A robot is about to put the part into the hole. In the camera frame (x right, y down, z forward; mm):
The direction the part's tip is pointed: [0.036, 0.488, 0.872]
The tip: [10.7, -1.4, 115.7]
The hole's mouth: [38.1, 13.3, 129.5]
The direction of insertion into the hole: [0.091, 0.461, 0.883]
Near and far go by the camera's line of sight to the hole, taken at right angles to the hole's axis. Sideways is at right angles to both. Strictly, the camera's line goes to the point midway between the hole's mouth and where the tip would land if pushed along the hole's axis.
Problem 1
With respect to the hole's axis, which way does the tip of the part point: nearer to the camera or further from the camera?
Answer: Nearer
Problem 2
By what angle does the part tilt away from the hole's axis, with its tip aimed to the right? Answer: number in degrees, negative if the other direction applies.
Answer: -3
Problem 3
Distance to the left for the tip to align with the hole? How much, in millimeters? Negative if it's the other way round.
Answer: -26
